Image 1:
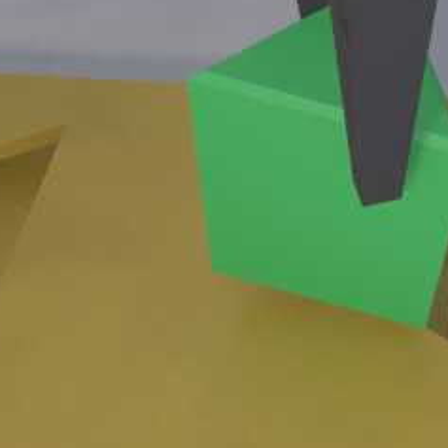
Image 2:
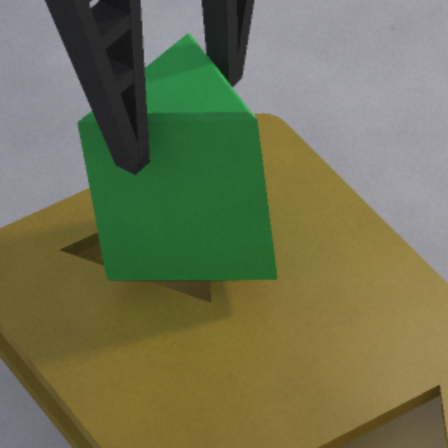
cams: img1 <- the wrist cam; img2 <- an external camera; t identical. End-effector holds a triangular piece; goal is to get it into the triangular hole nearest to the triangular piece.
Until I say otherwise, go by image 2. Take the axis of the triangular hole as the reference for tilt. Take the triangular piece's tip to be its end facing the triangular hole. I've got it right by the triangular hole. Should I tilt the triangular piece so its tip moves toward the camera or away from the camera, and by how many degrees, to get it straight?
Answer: Tip away from the camera, 7°
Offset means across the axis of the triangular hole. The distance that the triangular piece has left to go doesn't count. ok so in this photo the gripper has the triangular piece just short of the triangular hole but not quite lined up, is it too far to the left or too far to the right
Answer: too far to the right
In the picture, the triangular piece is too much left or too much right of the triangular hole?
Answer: Too much right
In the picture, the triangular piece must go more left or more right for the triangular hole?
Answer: More left
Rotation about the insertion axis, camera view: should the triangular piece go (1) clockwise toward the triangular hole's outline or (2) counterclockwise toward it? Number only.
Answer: 1
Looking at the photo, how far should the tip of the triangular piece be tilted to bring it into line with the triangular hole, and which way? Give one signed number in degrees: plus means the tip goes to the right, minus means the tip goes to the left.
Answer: -4°
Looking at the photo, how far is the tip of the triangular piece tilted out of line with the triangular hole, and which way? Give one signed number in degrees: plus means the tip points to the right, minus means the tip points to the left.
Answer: 4°
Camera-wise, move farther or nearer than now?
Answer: Farther
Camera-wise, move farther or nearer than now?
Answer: Farther
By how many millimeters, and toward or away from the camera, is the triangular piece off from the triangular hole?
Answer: 6.8 mm toward the camera.
